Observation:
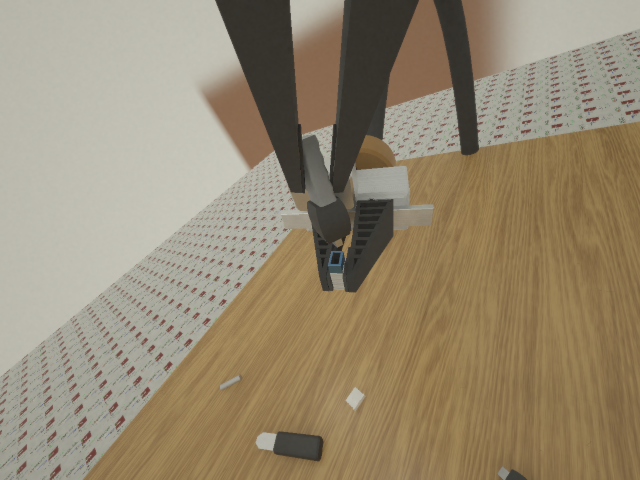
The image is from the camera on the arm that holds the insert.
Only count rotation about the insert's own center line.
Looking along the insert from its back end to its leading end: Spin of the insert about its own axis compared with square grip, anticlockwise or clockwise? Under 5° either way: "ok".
anticlockwise

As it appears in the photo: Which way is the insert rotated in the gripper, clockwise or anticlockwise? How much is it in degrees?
19° anticlockwise

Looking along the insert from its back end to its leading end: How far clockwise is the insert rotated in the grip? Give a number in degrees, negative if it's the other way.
-19

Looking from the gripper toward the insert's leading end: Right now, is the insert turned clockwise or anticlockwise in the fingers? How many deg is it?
19° anticlockwise

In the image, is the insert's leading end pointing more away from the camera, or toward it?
away
